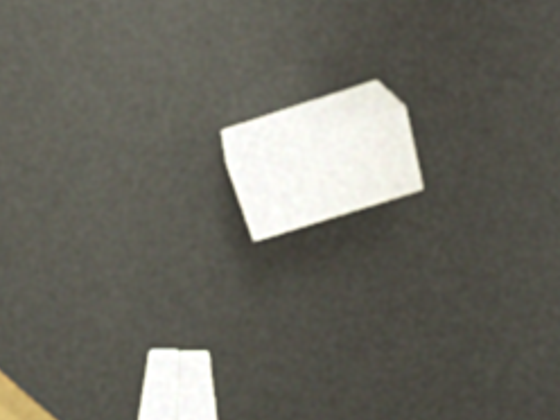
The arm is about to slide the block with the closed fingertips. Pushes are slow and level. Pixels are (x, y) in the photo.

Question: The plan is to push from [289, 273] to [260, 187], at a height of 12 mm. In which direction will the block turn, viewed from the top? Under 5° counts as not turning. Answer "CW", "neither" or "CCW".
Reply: CW
